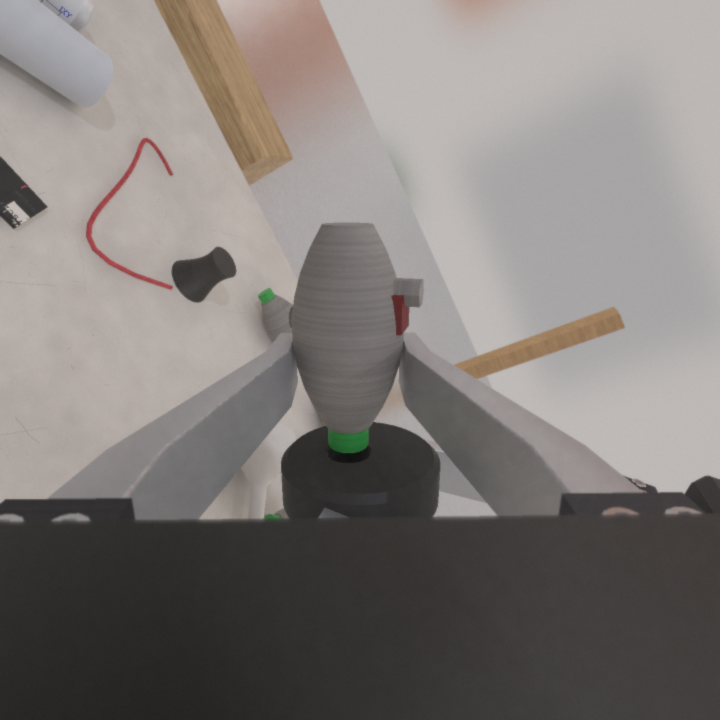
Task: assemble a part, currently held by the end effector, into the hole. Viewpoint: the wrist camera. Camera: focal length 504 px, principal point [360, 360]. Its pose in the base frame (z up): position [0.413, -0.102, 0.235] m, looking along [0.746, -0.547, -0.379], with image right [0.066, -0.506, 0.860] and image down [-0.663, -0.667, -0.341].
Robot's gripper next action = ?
It's lined up and straight, so slide it straight in.
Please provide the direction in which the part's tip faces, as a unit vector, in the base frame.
[-0.39, -0.80, -0.45]
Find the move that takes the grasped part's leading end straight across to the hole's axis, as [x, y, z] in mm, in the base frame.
[0.0, 0.0, 0.0]
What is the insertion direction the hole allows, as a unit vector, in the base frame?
[-0.39, -0.80, -0.45]
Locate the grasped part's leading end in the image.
[348, 443]
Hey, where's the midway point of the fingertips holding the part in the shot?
[348, 358]
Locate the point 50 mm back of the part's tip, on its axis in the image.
[347, 296]
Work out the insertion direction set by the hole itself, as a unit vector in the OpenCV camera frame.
[0.00, 0.95, 0.32]
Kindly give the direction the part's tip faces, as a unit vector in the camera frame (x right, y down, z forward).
[0.00, 0.95, 0.32]
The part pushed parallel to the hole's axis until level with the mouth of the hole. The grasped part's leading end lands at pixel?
[348, 451]
